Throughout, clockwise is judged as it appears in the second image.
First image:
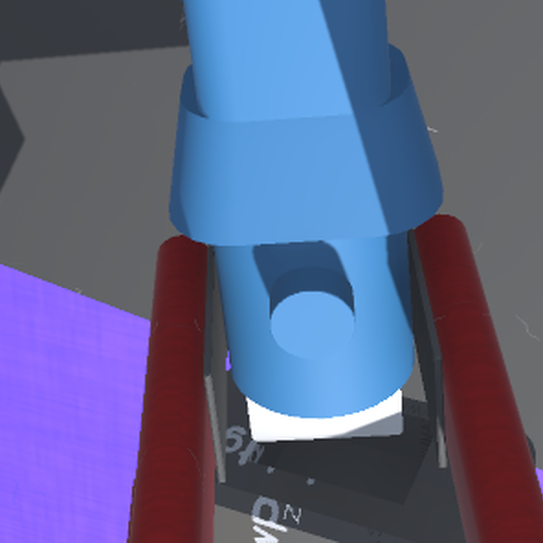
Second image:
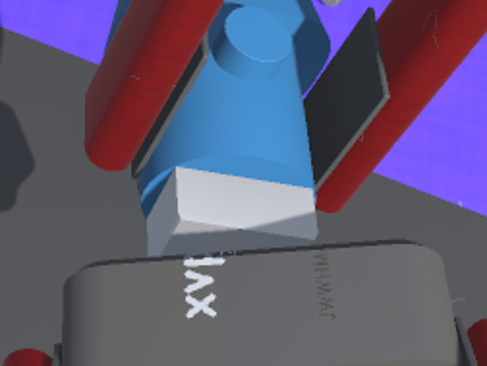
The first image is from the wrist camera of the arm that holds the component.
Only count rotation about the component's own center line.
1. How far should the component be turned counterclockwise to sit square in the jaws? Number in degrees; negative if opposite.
-2
